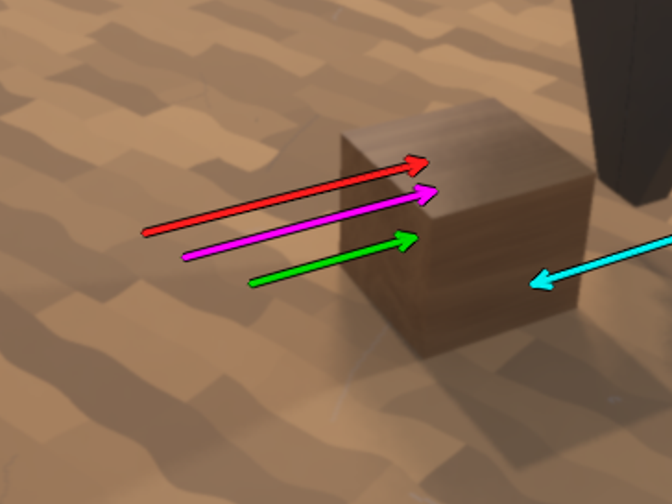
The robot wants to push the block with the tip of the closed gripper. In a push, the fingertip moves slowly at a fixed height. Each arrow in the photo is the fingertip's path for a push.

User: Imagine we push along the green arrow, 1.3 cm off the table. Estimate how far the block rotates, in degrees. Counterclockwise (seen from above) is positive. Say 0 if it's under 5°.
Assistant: 0
